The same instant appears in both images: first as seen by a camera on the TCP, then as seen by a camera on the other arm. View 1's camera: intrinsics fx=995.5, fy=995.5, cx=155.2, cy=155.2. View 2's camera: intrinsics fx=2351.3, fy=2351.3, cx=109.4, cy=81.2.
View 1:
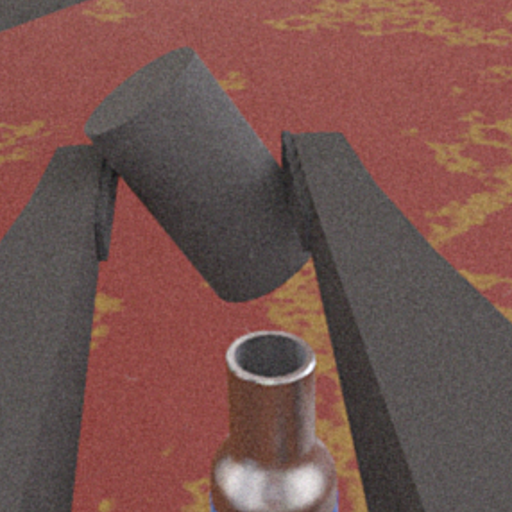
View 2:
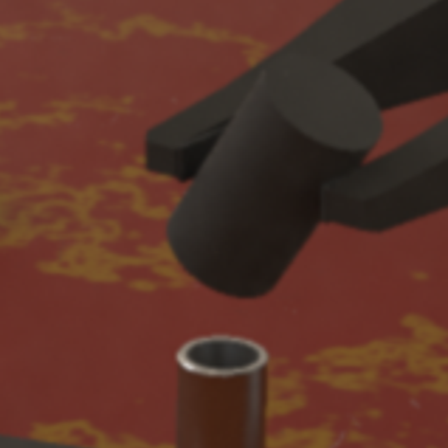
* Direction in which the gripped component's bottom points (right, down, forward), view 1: [0.59, 0.74, 0.31]
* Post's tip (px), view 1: (270, 355)

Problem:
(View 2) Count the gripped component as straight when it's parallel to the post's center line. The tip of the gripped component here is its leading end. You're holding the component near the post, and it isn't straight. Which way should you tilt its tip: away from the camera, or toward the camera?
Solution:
toward
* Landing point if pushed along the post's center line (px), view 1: (271, 352)
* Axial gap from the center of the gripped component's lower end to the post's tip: 13.3 mm
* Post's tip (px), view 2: (223, 354)
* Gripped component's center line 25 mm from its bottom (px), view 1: (141, 94)
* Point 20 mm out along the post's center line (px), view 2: (226, 197)
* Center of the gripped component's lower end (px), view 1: (269, 258)
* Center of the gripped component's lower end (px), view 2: (222, 251)

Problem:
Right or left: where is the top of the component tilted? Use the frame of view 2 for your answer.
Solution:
right

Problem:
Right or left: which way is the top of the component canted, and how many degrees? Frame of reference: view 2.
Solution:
Right, 25 degrees
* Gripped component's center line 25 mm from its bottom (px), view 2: (321, 105)
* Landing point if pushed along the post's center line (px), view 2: (219, 355)
